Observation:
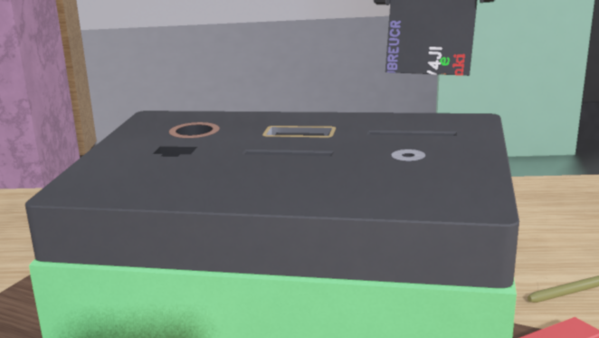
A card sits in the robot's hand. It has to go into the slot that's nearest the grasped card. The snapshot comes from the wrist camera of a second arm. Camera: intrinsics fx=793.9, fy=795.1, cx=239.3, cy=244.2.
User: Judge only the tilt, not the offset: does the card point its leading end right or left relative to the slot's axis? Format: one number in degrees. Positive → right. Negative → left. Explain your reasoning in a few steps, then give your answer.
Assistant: Leading end at (426, 74)
20 mm back along its center line: (433, 2)
If it were straight, that would be at (429, 3)
The difference has a component of 3.6 px right
At about 3.64 px/mm, that's 3.6 / 3.64 = 1.0 mm
Its rear end leans asin(1.0 / 20) = 3° that way, so its leading end points left
=> -3
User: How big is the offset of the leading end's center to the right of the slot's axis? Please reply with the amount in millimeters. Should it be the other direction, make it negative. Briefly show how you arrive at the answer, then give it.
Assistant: Leading end at (426, 74), slot at (411, 133)
Gap along the axis ≈ 17.8 mm
Pushed straight in, it lands at (424, 132)
Its miss has a component of 12.9 px right
Scale that way ≈ 3.4 px/mm
Offset = 12.9 / 3.4 = 3.8 mm
=> 3.8
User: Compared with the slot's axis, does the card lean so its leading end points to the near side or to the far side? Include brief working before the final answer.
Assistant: If it were straight, the card would be seen about 76° from end-on
It's seen about 86° from end-on
Its rear end leans 86 - 76 = 10° to the far side, so its leading end points to the near side
=> near side
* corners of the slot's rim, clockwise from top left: (369, 130), (455, 131), (455, 135), (368, 134)
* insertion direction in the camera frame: [0.06, 0.90, 0.43]
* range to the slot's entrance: 24.7 cm
